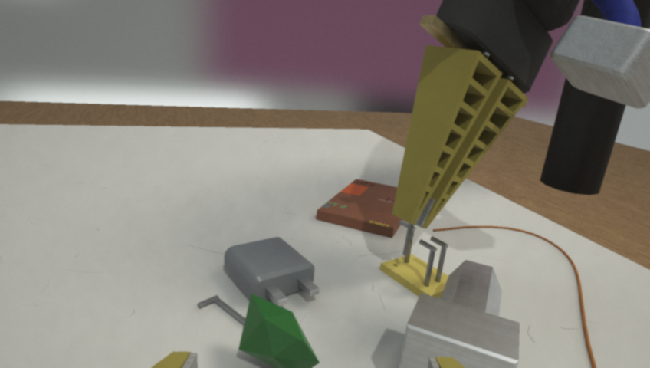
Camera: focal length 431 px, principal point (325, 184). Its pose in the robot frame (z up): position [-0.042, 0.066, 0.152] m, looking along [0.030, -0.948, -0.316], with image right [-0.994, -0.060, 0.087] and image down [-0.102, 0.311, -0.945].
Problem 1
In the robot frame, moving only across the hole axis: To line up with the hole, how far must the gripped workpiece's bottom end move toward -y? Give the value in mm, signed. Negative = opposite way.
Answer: 5

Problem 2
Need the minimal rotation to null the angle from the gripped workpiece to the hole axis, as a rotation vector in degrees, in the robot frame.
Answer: [2, 1, 0]

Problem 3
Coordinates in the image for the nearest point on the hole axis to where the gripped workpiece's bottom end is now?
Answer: (397, 250)

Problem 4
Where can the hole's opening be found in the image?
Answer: (395, 265)

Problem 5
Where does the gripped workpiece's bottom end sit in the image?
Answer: (405, 254)

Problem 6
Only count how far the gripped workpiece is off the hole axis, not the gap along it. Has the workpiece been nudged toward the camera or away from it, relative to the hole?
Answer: Toward it

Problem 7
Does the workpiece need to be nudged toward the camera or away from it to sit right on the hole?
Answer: Away from it

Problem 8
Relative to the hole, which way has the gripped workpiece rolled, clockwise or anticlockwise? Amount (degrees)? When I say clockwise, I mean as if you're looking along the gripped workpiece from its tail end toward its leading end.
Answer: Unclear from this view: probably between 56.0° clockwise and 29.0° anticlockwise. I'd look again from closer, or from another side.

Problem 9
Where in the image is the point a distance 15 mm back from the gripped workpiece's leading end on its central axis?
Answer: (408, 235)

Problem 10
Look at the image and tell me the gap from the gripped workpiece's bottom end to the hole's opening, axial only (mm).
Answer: 11

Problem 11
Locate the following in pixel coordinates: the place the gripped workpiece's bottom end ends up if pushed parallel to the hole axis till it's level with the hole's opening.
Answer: (402, 269)
